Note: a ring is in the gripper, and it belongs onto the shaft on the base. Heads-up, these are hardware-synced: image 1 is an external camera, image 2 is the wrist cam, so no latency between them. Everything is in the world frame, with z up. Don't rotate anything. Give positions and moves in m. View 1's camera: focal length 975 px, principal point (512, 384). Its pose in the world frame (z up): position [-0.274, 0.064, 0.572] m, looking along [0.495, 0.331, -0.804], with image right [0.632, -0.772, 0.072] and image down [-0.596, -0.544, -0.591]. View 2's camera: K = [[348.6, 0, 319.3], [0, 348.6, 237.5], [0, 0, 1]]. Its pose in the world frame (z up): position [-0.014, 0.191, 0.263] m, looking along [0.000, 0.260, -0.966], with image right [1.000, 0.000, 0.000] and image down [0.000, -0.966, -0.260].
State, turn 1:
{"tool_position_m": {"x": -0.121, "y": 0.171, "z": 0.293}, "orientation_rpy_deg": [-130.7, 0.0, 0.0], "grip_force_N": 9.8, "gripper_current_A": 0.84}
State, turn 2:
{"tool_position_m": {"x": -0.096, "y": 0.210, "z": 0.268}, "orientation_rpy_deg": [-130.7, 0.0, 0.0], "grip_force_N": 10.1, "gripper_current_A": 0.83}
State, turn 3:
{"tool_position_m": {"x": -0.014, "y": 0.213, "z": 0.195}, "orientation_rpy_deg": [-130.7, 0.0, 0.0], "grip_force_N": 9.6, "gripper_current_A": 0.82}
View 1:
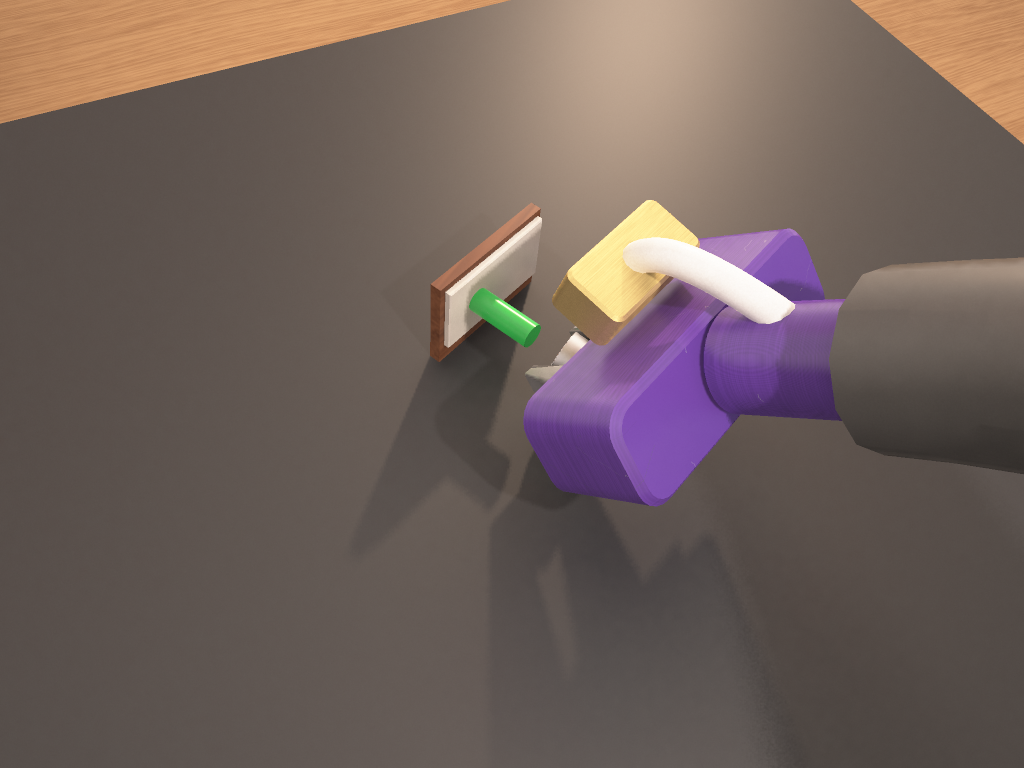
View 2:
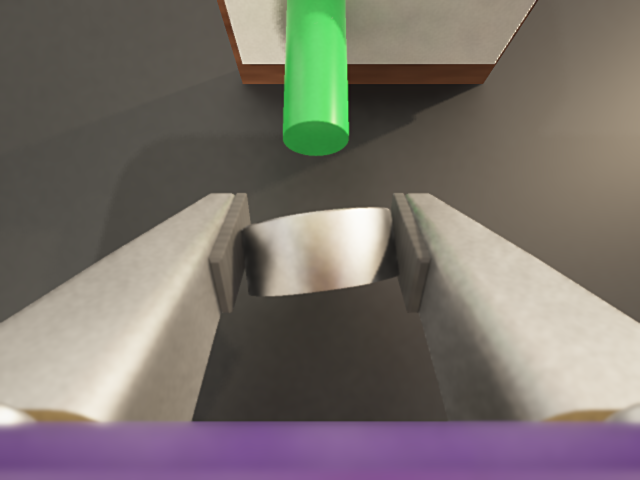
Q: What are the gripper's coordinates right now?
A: {"x": -0.014, "y": 0.213, "z": 0.195}
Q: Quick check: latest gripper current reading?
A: 0.82 A
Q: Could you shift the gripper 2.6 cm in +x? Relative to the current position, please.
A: {"x": 0.026, "y": 0.000, "z": 0.000}
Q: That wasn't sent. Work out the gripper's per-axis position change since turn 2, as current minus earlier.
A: {"x": 0.082, "y": 0.003, "z": -0.073}
